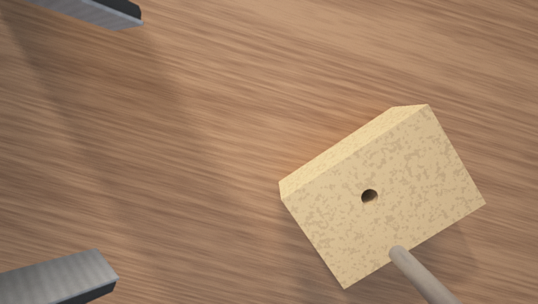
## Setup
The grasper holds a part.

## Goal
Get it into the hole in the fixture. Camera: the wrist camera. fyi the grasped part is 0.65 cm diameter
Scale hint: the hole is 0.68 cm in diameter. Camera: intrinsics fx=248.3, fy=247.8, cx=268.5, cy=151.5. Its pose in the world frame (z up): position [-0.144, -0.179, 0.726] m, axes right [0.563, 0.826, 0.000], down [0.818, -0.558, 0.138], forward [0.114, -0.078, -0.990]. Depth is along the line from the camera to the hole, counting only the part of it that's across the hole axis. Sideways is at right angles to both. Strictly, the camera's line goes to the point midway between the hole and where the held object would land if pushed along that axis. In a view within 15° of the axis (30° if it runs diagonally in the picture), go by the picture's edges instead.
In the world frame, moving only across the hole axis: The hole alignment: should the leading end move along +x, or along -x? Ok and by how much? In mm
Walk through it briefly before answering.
Move down in the image ≈ -8.2 mm, along [0.22, -0.98, 0.00]
Move farther from the camera ≈ -16.7 mm, along [0.98, 0.22, 0.00]
x: -8.2 × 0.22 + -16.7 × 0.98 = -18.2 mm
Answer: 18.2 mm -x
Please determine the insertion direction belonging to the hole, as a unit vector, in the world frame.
[0.00, 0.00, -1.00]
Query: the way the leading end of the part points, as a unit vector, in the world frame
[0.00, 0.00, -1.00]
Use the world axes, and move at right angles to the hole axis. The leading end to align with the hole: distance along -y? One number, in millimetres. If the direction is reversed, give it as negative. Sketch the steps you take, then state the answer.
Move down in the image ≈ -8.2 mm, along [0.22, -0.98, 0.00]
Move farther from the camera ≈ -16.7 mm, along [0.98, 0.22, 0.00]
y: -8.2 × -0.98 + -16.7 × 0.22 = 4.4 mm
Answer: -4.4
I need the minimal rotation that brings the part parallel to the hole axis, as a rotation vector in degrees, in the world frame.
[0, 0, 0]
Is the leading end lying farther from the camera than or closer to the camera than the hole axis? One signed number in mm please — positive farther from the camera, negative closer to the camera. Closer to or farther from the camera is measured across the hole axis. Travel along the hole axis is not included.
16.7
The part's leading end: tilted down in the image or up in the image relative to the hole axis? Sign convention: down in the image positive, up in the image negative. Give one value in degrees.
0
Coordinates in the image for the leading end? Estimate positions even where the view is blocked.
(396, 252)
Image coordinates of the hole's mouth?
(369, 197)
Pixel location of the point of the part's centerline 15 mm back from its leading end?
(421, 279)
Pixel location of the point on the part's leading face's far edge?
(401, 257)
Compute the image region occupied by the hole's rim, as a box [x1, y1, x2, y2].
[361, 188, 378, 205]
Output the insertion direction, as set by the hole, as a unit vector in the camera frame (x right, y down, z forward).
[0.00, -0.14, 0.99]
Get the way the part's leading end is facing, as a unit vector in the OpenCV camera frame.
[0.00, -0.14, 0.99]
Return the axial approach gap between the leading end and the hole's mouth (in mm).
10.2
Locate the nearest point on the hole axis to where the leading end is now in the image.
(381, 206)
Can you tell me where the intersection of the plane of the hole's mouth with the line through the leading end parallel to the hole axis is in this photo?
(383, 238)
